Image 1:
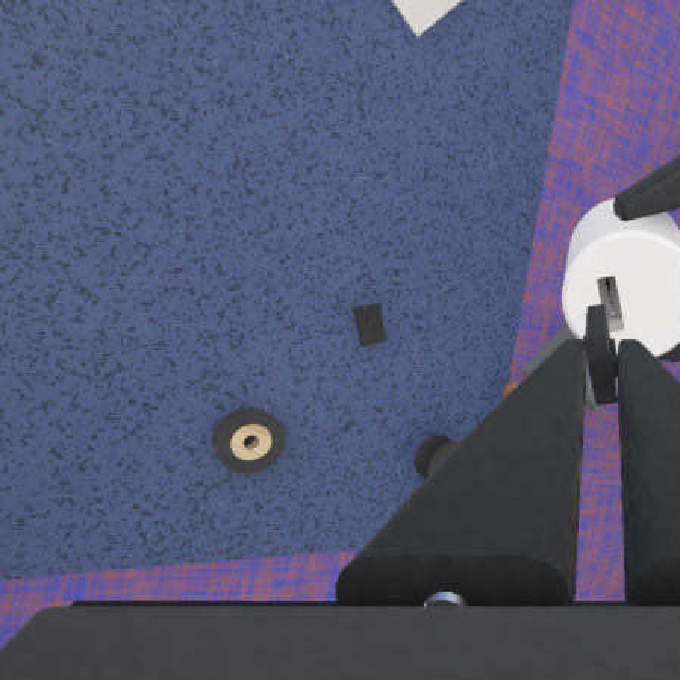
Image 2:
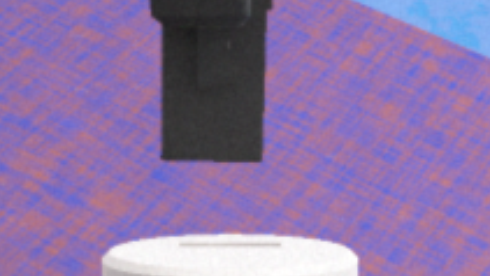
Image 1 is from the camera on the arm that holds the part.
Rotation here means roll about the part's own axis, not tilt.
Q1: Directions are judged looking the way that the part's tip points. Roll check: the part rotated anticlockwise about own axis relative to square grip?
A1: Yes
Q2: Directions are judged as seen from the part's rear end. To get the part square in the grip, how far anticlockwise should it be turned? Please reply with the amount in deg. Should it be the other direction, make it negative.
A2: -10
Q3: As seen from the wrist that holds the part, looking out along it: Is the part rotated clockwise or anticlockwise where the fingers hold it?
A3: Anticlockwise
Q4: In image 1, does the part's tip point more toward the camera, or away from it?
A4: Away
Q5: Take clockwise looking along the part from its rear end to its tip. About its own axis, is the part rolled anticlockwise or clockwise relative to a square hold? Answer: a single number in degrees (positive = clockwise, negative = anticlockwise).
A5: -10
